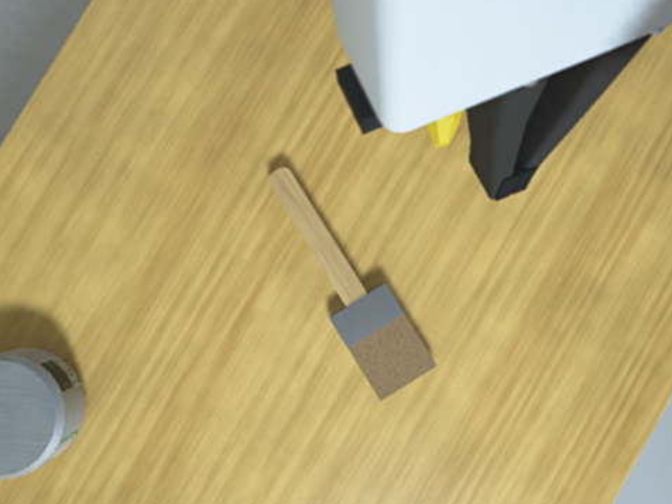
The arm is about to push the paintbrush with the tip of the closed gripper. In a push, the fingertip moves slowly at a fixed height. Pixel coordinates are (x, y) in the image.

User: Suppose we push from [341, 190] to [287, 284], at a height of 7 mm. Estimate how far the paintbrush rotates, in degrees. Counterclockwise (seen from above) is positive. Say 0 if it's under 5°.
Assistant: 37
